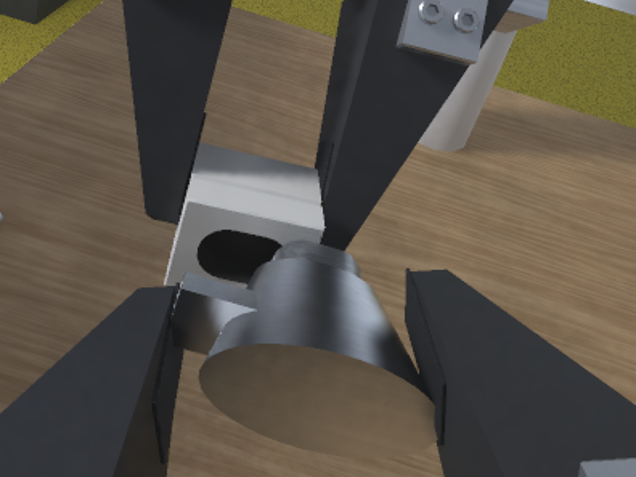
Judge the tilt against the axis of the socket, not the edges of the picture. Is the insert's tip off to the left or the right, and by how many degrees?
The right, 2°

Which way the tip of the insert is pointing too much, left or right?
It points too much to the right.

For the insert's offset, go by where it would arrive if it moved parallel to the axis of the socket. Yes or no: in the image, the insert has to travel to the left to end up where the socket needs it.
Yes

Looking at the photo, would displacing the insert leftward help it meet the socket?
Yes

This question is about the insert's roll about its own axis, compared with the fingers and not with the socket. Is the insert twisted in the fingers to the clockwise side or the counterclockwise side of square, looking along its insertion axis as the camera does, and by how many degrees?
the clockwise side, 21 degrees

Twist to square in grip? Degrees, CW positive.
-21°

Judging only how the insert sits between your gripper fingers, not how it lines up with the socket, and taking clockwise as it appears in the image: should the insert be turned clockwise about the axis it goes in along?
No

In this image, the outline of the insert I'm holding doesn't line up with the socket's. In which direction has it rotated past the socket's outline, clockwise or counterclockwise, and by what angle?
Clockwise, 2°.

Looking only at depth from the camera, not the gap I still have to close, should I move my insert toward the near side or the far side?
Toward the near side.

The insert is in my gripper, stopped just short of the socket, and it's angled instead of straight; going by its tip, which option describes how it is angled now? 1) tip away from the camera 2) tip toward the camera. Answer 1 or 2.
1

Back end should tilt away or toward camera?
away
